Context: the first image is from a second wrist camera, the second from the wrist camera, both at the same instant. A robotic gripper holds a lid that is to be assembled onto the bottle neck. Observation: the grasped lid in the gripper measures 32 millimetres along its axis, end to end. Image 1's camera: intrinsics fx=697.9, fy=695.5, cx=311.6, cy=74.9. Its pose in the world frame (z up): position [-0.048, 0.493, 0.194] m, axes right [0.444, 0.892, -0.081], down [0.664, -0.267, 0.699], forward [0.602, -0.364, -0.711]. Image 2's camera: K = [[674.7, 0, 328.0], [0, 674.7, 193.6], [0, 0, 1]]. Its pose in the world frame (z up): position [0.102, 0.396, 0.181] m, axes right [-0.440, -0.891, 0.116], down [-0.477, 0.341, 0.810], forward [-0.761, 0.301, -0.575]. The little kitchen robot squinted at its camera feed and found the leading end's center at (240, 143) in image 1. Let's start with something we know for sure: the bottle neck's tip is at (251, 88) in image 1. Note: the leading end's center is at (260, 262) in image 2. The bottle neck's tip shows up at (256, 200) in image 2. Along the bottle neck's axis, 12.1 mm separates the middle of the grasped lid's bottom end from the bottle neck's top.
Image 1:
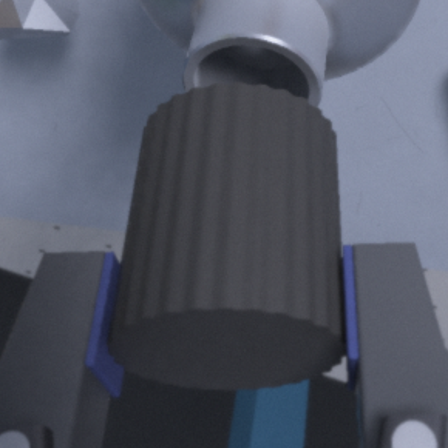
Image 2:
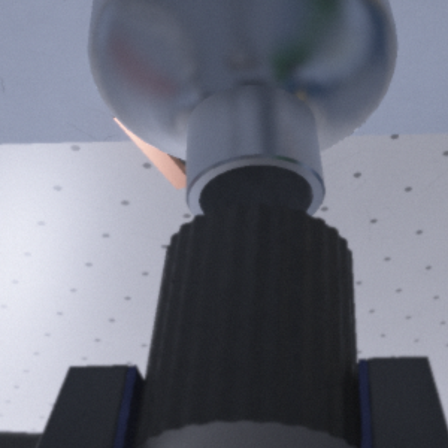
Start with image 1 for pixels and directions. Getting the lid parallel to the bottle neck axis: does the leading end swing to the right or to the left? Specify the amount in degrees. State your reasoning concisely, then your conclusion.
Leading end at (240, 143)
30 mm back along its center line: (229, 339)
If it were straight, that would be at (203, 330)
The difference has a component of 27.5 px to the right
At about 8.05 px/mm, that's 27.5 / 8.05 = 3.4 mm
Its tail end leans asin(3.4 / 30) = 7° that way, so its leading end points to the left
Answer: 7° right

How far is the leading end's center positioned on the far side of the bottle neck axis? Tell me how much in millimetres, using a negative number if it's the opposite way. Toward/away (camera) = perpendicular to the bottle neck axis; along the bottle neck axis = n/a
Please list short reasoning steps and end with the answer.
Image 1: leading end at (240, 143), bottle neck at (251, 88)
Image 2: leading end at (260, 262), bottle neck at (256, 200)
Let g be the gap along the axis, d the offset away from image 1's camera, and s the offset to the right in image 1
s ≈ 0.1 mm
In image 1 it looks 8.7 mm out along the axis: 0.73 g + 0.69 d = 8.7
In image 2 it looks 9.9 mm out along the axis: 0.82 g - 0.57 d - 0.09 s = 9.9
Solving: g = 12.0 mm, d = -0.1 mm
Answer: -0.1

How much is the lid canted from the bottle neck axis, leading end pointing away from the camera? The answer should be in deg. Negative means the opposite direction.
-4

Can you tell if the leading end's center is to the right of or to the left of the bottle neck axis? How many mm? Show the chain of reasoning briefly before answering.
Leading end at (240, 143), bottle neck at (251, 88)
Gap along the axis ≈ 12.1 mm
Pushed straight on, it lands at (252, 87)
Its miss has a component of 0.4 px to the right
Scale that way ≈ 6.04 px/mm
Offset = 0.4 / 6.04 = 0.1 mm
Answer: 0.1 mm right
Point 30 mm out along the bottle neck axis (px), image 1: (220, 245)
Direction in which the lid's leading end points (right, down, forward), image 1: [-0.02, -0.76, 0.65]
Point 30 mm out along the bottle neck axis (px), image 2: (268, 369)
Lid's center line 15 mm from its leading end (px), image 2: (255, 347)
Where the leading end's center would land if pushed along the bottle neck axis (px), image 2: (256, 200)

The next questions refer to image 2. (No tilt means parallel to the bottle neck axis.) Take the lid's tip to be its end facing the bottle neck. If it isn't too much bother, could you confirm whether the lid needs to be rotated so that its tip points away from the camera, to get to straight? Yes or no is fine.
No

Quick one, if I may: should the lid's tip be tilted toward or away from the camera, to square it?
Toward

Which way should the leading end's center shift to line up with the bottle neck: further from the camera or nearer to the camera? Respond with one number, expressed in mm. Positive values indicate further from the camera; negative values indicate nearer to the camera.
-0.1

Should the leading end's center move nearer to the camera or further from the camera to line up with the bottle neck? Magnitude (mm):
0.1 mm nearer
